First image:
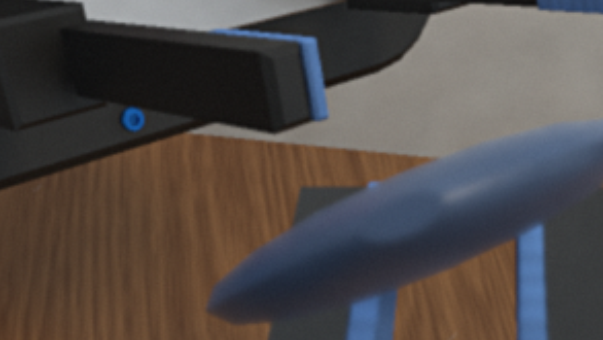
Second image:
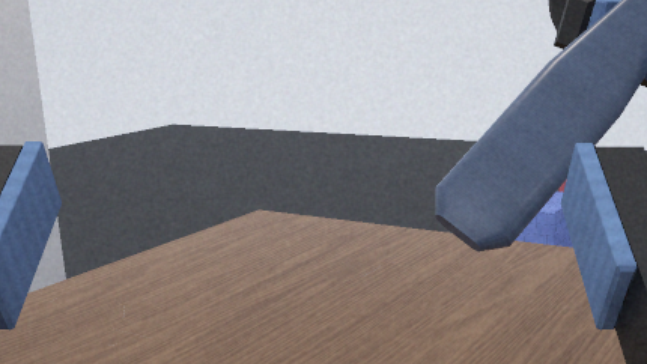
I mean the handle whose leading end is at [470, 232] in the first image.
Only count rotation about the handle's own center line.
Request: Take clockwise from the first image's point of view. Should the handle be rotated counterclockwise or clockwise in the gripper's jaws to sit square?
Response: clockwise
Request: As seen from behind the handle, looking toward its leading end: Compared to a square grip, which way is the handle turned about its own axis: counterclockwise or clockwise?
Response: counterclockwise
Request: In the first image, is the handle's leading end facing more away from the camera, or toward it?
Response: away
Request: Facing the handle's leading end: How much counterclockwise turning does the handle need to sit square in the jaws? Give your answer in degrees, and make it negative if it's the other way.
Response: +23
